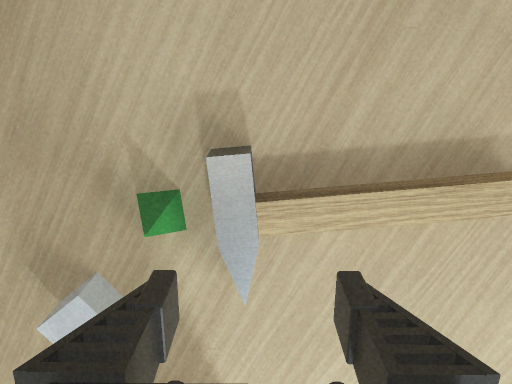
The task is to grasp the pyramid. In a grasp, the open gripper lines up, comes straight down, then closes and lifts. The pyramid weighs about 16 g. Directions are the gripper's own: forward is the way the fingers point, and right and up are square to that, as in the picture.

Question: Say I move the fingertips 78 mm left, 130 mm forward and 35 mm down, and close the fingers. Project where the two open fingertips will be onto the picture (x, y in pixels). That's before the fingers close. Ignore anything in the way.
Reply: (107, 236) and (185, 236)

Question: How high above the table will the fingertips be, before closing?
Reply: 28 mm

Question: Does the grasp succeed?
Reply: Yes

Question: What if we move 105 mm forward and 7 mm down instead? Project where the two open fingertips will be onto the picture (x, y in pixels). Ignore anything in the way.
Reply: (212, 211) and (301, 211)

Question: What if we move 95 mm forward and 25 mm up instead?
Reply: (208, 164) and (305, 165)

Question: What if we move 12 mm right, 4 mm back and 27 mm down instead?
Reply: (213, 368) and (365, 369)

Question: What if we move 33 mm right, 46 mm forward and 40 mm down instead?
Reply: (267, 314) and (378, 315)

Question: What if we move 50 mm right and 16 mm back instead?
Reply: (329, 324) and (506, 326)

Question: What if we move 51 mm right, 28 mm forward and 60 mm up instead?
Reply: (321, 115) and (467, 116)

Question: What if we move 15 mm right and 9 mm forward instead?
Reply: (223, 282) and (370, 282)

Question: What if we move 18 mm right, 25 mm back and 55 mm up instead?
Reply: (217, 155) and (439, 156)
